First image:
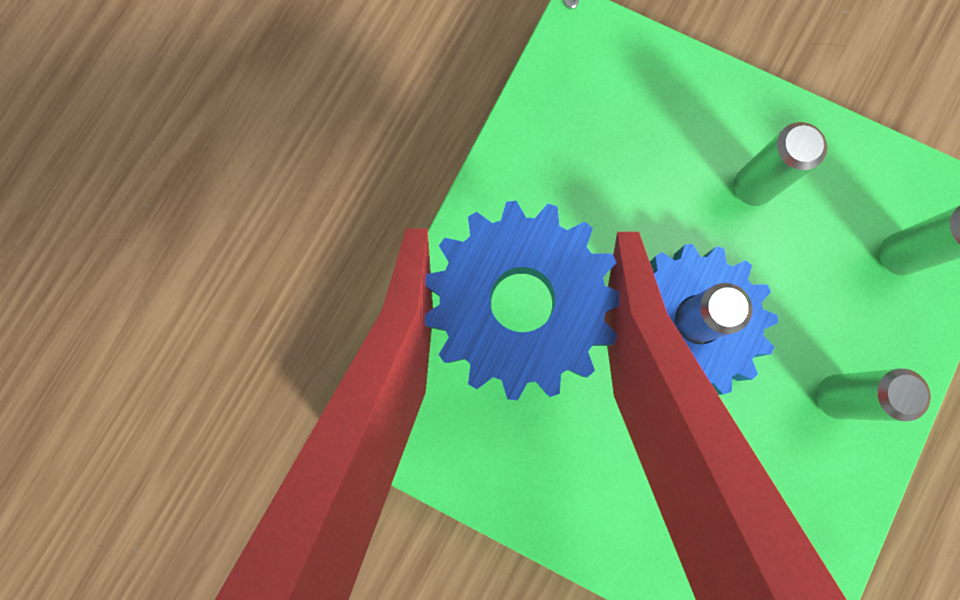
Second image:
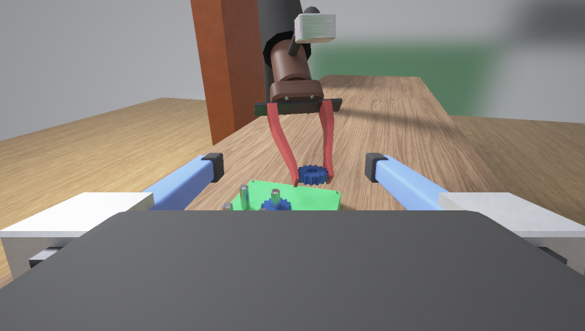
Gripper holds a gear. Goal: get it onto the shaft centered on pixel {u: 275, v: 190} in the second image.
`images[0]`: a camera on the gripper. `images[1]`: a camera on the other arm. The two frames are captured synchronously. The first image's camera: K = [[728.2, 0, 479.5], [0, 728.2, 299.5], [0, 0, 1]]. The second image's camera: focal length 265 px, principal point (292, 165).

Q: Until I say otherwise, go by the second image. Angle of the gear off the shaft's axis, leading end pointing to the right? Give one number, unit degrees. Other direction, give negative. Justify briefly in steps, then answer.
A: Leading end at (312, 178)
10 mm back along its center line: (312, 171)
If it were straight, that would be at (312, 171)
The difference has a component of 0.1 px to the right
At about 0.86 px/mm, that's 0.1 / 0.86 = 0.1 mm
Its back end leans asin(0.1 / 10) = 1° that way, so its leading end points to the left
Answer: -1
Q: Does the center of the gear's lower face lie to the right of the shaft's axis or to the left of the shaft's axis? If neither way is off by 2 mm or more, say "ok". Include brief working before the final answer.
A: Leading end at (312, 178), shaft at (275, 190)
Gap along the axis ≈ 9.9 mm
Pushed straight on, it lands at (311, 186)
Its miss has a component of 36.6 px to the right
Scale that way ≈ 0.84 px/mm
Offset = 36.6 / 0.84 = 43.6 mm
Answer: right
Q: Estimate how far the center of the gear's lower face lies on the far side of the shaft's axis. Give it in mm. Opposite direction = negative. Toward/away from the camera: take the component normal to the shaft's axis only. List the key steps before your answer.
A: The second image: leading end at (312, 178), shaft at (275, 190)
The first image: leading end at (521, 303), shaft at (728, 307)
Let g be the gap along the axis, d the offset away from the second image's camera, and s the offset to the right in the second image
s ≈ 43.4 mm
In the second image it looks 11.3 mm out along the axis: 0.86 g + 0.51 d - 0.04 s = 11.3
In the first image it looks -16.5 mm across the axis (down is positive): 0.83 d - 0.55 s = -16.5
Solving: g = 9.9 mm, d = 8.9 mm
Answer: 8.9
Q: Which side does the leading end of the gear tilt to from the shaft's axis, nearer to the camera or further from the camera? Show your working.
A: If it were straight, the gear would be seen about 61° from end-on
It's seen about 65° from end-on
Its back end leans 65 - 61 = 4° further from the camera, so its leading end points nearer to the camera
Answer: nearer
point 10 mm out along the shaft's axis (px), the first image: (744, 300)
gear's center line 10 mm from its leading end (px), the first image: (522, 299)
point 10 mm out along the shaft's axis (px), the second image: (274, 182)
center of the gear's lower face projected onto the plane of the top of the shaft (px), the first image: (519, 310)
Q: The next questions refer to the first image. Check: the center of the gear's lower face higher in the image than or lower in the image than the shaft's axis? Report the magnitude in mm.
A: 0.6 mm lower
